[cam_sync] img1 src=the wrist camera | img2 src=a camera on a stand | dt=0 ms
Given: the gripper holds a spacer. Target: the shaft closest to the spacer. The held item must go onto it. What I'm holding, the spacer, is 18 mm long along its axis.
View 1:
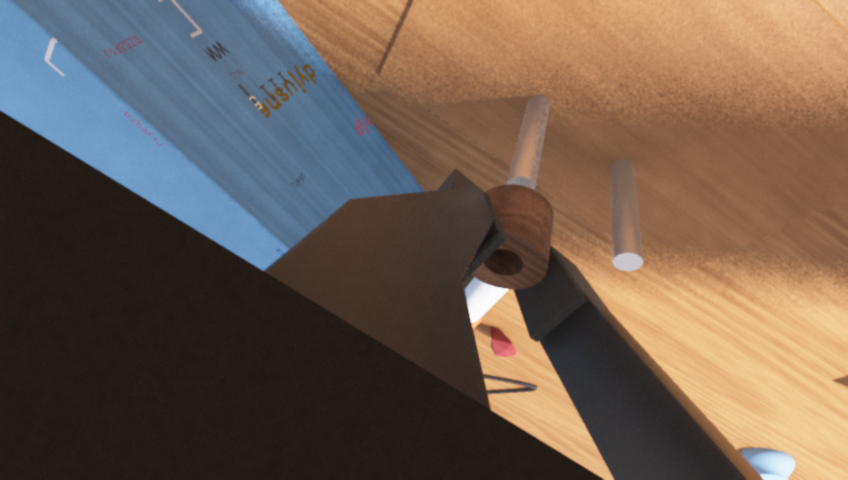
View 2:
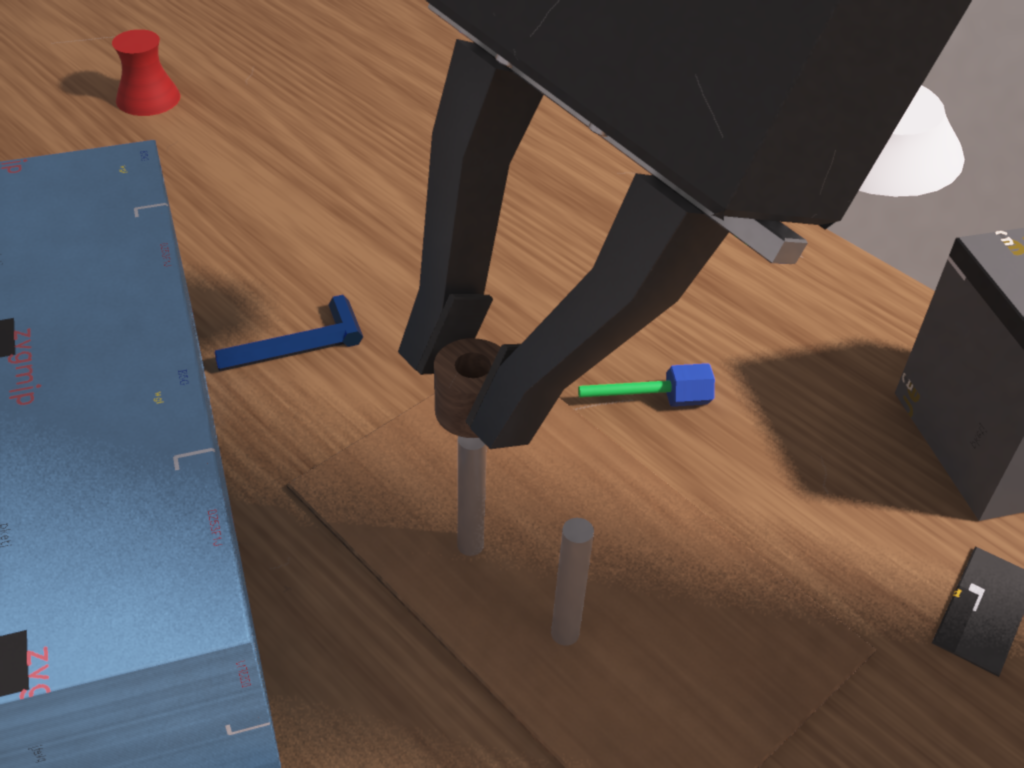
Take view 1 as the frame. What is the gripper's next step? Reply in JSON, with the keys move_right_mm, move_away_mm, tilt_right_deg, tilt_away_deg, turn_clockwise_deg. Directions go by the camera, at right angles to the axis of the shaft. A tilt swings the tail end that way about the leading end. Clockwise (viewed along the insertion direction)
{"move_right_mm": 0.2, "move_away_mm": 0.1, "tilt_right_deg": 0, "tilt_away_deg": 0, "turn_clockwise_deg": 0}
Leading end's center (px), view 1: (513, 214)
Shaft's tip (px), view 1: (520, 188)
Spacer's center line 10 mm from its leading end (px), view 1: (507, 240)
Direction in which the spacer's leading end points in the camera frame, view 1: [0.30, -0.71, 0.64]
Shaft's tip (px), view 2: (472, 438)
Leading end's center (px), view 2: (472, 410)
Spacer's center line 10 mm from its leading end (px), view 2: (472, 385)
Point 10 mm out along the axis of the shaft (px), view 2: (472, 414)
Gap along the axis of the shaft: 11.4 mm
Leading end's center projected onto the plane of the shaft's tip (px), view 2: (471, 438)
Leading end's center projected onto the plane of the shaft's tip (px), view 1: (519, 187)
